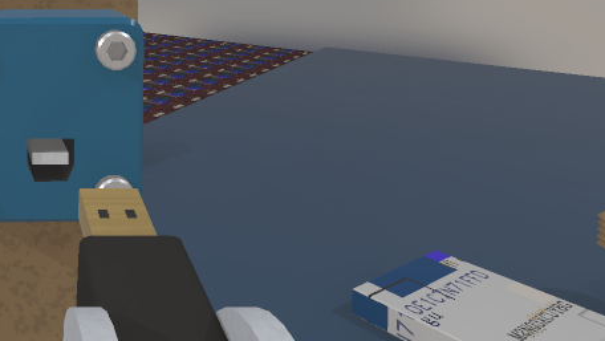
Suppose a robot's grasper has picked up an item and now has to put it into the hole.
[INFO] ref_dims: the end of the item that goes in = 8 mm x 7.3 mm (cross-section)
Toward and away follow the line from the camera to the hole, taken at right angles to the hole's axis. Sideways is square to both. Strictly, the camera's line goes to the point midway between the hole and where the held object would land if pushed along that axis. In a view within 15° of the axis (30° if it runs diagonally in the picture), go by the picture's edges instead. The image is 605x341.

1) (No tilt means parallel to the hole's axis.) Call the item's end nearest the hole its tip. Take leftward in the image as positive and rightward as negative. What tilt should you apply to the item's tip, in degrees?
5.7°

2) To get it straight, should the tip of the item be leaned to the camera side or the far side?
Lean it 11.1° to the far side.

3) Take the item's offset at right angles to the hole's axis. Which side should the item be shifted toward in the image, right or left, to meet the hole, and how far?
Left, 4.7 mm

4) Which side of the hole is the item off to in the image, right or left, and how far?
Right, 4.7 mm

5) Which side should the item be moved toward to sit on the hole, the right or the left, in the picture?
left
